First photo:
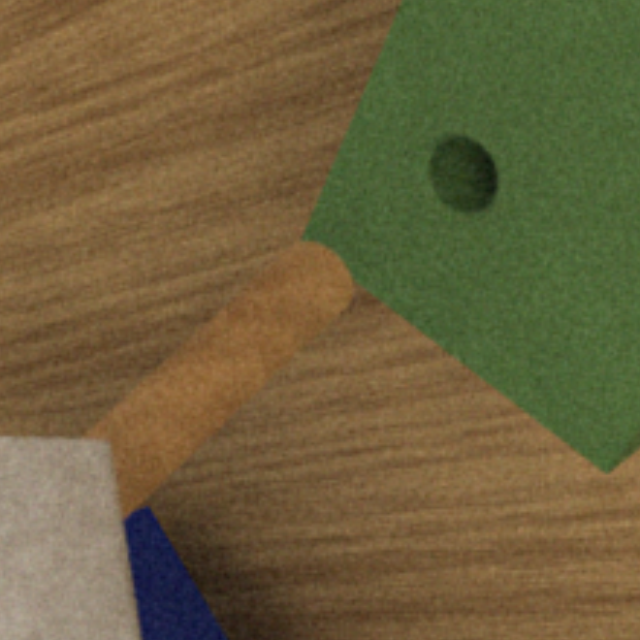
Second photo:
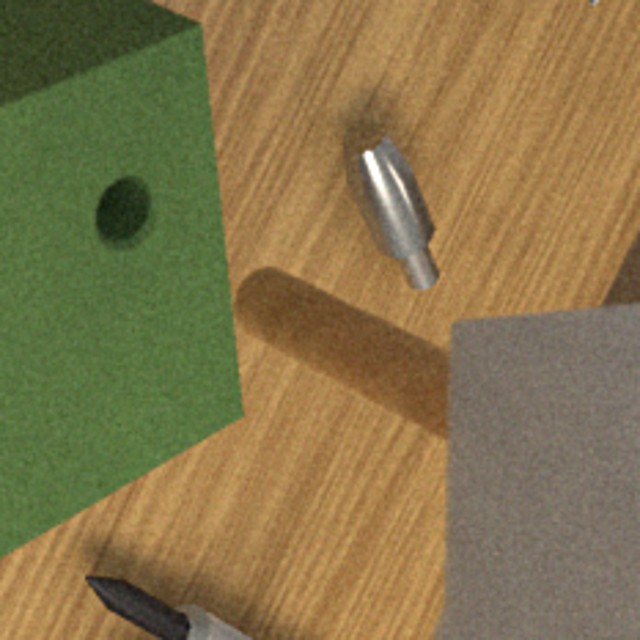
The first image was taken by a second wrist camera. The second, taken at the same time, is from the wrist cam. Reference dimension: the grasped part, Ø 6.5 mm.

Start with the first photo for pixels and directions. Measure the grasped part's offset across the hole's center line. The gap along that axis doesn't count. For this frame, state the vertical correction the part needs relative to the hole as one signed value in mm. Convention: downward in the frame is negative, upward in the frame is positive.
+0.9 mm
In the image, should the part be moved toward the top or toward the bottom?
Top
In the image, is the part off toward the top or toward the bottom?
Bottom
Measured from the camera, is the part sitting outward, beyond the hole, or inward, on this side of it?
Inward
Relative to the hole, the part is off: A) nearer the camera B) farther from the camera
A
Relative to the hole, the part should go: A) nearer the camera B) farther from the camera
B
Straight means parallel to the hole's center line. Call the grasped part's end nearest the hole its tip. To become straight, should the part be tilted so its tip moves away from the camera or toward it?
It should be tilted so its tip moves away from the camera.
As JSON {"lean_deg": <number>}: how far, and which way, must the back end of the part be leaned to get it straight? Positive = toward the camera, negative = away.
{"lean_deg": 5}
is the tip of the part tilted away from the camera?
no
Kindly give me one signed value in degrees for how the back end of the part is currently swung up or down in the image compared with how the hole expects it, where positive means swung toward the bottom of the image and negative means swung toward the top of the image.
+9°
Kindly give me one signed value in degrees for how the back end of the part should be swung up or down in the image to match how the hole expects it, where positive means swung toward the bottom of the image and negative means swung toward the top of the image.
-9°
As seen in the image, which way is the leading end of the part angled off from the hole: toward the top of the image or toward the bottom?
top
